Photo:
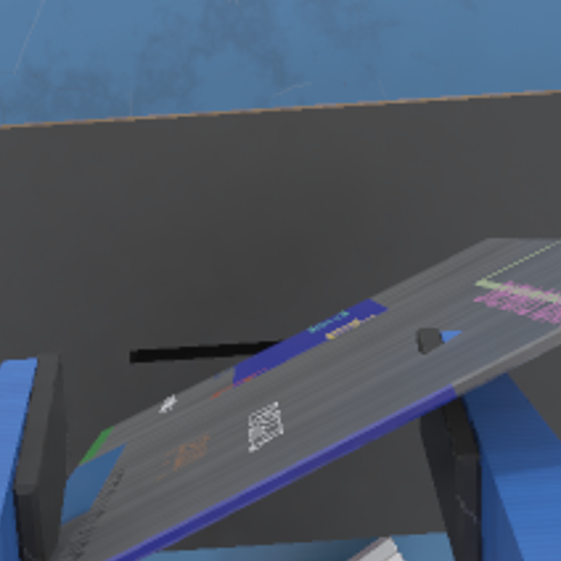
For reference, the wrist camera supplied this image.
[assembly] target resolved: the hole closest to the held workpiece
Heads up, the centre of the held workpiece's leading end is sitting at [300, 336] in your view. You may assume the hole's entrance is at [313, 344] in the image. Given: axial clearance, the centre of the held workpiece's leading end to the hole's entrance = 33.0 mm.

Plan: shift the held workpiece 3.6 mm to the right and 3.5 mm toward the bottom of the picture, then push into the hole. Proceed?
No. Turn the held workpiece 22 deg clockwise, as seen from its tail end. Then make that move, and push it straight in.

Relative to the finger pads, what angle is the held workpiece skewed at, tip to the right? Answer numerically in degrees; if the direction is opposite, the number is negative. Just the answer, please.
1

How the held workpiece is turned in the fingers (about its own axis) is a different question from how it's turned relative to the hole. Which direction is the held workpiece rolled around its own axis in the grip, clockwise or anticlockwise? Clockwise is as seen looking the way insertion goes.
Anticlockwise
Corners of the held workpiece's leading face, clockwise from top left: [112, 426], [478, 243], [482, 249], [115, 433]
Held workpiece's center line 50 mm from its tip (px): [323, 379]
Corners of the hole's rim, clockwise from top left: [133, 350], [492, 326], [494, 339], [133, 363]
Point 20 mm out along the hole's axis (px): [322, 356]
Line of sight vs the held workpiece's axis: 5 deg
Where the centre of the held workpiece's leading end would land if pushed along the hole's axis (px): [289, 320]
